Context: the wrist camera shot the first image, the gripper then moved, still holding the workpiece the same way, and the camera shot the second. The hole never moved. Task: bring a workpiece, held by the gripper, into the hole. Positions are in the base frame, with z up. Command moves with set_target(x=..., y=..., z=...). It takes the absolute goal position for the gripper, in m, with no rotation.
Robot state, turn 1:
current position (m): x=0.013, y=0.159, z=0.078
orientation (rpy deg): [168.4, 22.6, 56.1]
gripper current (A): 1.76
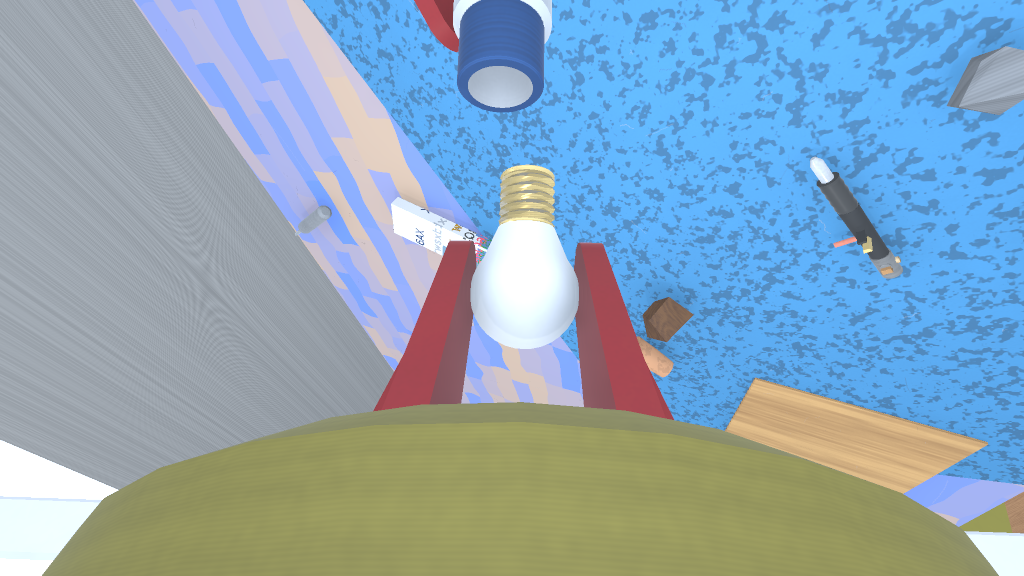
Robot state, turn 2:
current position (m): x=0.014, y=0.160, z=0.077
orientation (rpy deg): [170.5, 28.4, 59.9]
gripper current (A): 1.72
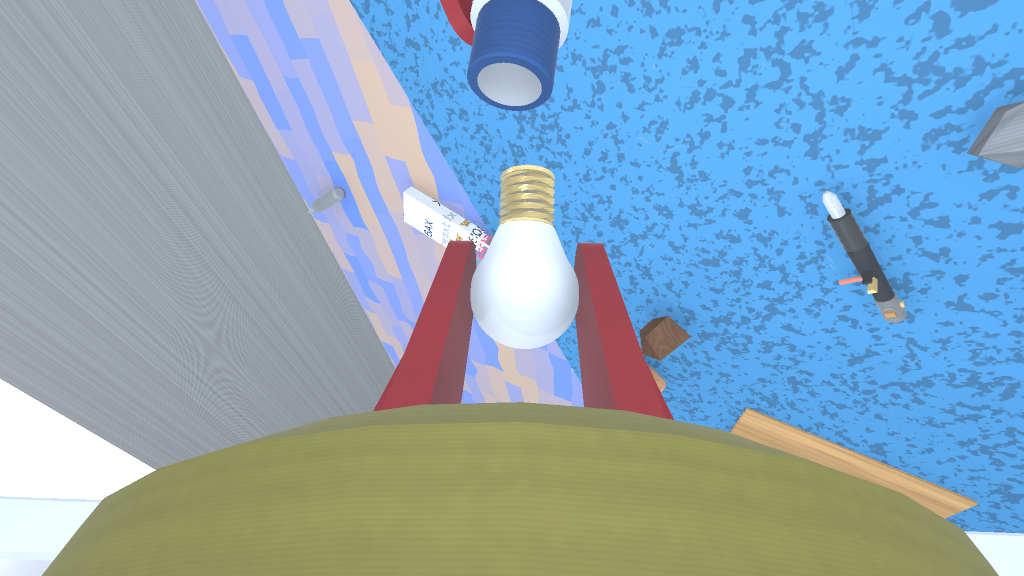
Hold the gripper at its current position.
set_target(x=0.014, y=0.160, z=0.077)
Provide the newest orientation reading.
[170.5, 28.4, 59.9]
